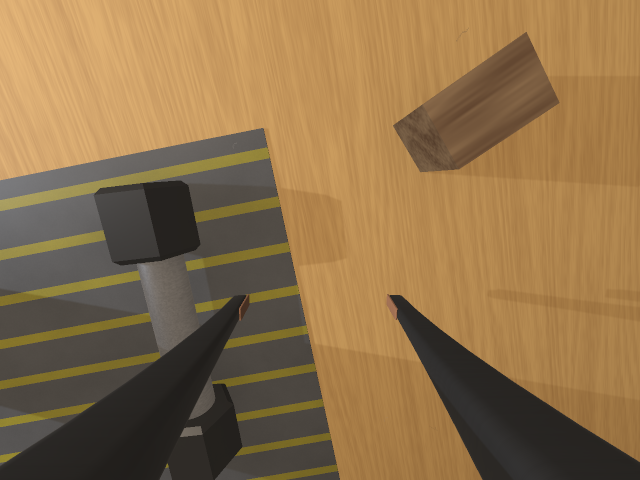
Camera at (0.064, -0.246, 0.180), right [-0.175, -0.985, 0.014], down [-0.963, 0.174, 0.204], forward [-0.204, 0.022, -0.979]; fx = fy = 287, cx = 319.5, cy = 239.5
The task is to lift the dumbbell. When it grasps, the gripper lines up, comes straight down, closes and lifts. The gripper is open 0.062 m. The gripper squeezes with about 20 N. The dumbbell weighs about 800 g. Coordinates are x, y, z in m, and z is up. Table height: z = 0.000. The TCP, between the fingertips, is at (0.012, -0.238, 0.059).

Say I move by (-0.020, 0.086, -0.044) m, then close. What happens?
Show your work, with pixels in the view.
Open fingertips: (137, 323) and (236, 322)
Their height above the table: 0.014 m
Way in: clear.
The fingers overlap it by 0.019 m from their tips.
Width at the pads: 0.024 m
Once gripped, the pads press on it about 5° from head-on.
Weight: about 800 g
Center of mass: (178, 333), 0.004 m horizontally from the middle of where it's gripped
The pads can hold that.
Answer: It's held firmly, and lifts cleanly.

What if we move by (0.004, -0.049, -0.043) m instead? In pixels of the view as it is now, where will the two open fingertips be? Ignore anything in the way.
(346, 249) and (450, 249)

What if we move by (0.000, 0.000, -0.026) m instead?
(260, 279) and (375, 279)

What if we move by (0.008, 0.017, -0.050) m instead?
(237, 259) and (338, 259)
